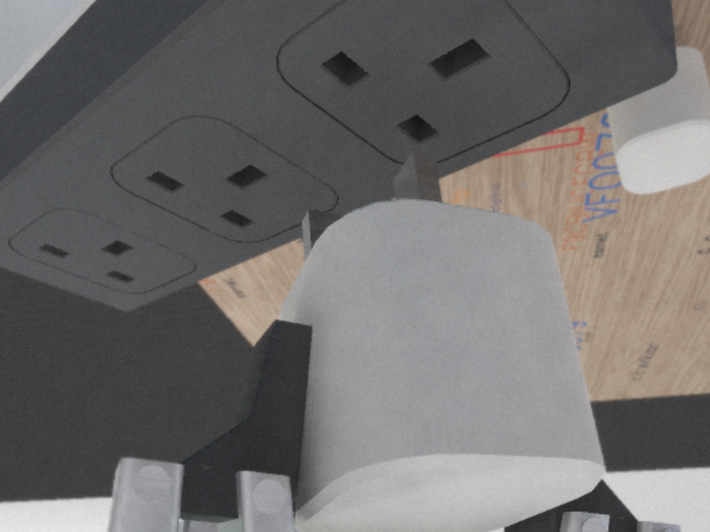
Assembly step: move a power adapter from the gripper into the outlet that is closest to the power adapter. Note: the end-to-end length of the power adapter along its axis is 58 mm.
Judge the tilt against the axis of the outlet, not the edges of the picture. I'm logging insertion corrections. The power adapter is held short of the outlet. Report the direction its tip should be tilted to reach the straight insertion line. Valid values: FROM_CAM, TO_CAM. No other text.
TO_CAM
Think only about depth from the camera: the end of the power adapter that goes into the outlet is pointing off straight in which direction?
Away from the camera
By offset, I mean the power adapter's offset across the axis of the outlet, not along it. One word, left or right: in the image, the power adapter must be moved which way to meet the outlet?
right
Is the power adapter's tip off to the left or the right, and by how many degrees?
The left, 8°
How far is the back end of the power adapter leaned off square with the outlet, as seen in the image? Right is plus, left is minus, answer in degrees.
8°
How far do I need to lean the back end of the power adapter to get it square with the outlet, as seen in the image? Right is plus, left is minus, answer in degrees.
-8°
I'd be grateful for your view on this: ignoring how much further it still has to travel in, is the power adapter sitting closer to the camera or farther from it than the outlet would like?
farther
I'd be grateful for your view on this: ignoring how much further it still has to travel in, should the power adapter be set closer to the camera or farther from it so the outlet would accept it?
closer
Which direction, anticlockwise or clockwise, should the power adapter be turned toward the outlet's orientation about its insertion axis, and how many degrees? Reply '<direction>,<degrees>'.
clockwise,27
